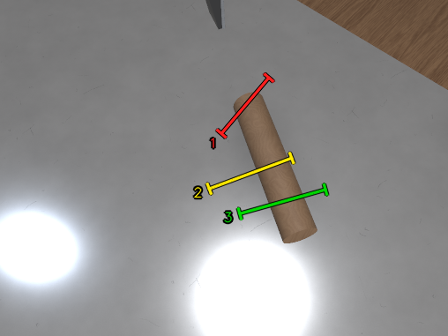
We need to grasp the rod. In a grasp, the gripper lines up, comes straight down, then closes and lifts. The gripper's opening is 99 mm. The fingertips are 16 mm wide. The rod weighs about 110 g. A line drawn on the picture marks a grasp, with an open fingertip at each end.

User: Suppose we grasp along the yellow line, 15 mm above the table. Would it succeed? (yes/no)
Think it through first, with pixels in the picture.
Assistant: Open fingertips: (209, 188) and (291, 158)
Way in: clear.
The fingers overlap it by 22 mm from their tips.
Width at the pads: 37 mm
Once gripped, the pads press on it head-on.
Weight: about 110 g
Center of mass: (272, 164), 1 mm horizontally from the middle of where it's gripped
The pads can hold that.
Answer: yes
